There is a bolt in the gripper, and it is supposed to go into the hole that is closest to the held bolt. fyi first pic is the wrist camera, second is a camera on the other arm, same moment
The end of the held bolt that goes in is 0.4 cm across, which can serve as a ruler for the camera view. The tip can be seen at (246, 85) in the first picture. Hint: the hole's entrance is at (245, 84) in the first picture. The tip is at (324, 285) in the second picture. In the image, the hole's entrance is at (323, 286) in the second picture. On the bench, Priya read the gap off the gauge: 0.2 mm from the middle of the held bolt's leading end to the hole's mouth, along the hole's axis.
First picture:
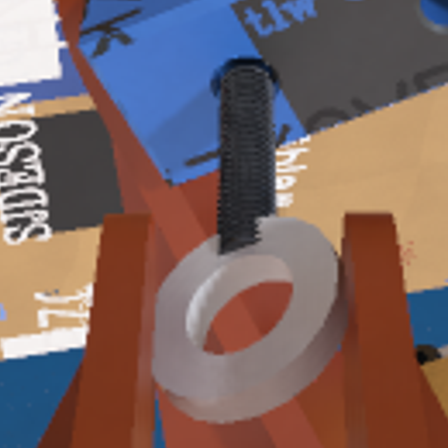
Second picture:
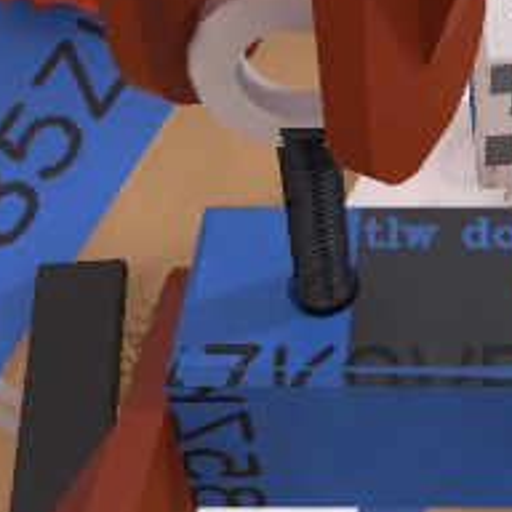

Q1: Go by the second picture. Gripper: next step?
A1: It's lined up and straight, so push it straight in.
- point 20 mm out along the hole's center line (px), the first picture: (246, 298)
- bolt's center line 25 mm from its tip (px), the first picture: (248, 368)
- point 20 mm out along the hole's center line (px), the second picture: (300, 77)
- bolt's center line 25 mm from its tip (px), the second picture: (294, 13)
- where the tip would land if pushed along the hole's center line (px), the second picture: (324, 287)
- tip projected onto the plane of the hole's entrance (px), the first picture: (246, 84)

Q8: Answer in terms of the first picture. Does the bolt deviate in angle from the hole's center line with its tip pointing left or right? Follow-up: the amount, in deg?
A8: 0°

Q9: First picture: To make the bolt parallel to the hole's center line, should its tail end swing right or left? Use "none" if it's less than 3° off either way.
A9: none
